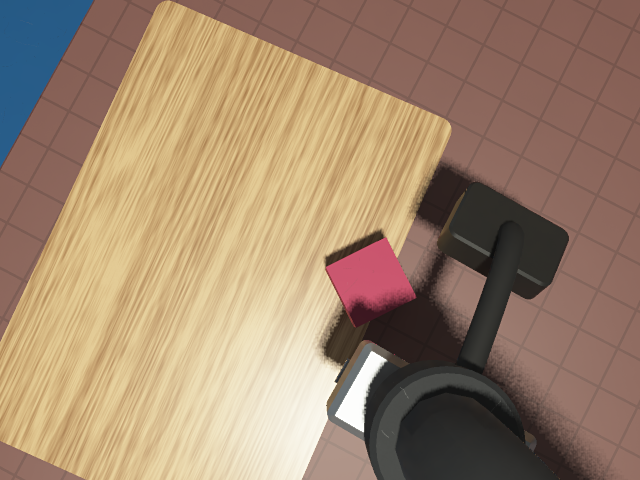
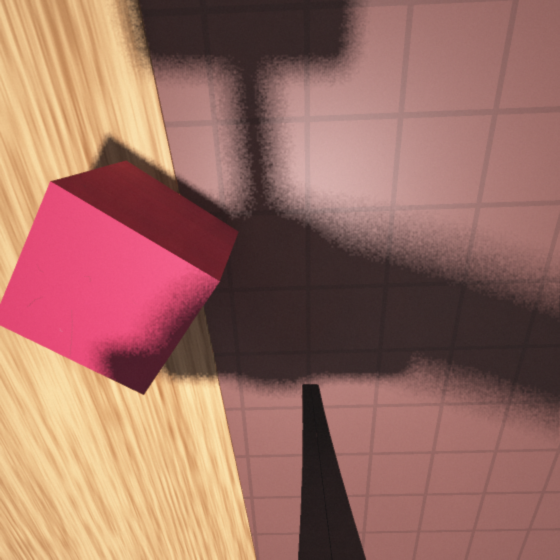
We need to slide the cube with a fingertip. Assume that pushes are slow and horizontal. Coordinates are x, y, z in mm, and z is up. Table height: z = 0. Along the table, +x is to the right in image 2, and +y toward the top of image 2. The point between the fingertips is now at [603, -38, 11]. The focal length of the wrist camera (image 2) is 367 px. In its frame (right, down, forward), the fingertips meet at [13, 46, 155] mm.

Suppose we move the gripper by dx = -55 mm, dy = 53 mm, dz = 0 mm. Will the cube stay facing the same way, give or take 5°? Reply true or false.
true

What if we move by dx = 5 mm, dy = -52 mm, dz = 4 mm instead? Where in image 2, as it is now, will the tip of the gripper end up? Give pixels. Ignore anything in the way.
[318, 482]

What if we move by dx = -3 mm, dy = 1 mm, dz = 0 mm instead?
[302, 385]

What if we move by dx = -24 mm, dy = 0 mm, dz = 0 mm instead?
[254, 387]
